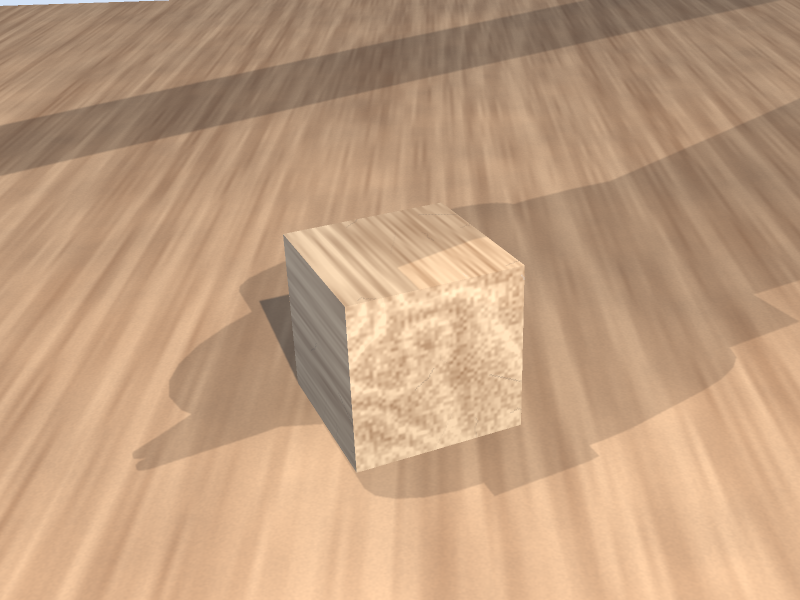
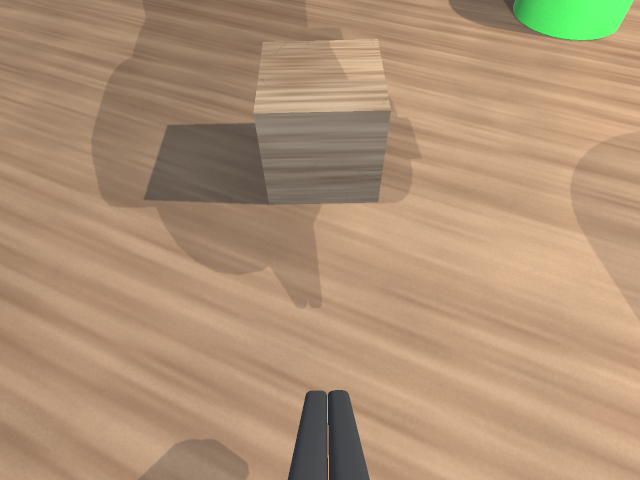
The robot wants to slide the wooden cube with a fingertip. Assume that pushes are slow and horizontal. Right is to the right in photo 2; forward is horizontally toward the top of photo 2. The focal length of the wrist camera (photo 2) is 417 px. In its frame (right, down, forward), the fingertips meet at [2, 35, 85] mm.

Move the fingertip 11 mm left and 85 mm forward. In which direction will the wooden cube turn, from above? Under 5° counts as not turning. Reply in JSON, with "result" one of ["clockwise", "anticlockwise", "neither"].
{"result": "clockwise"}
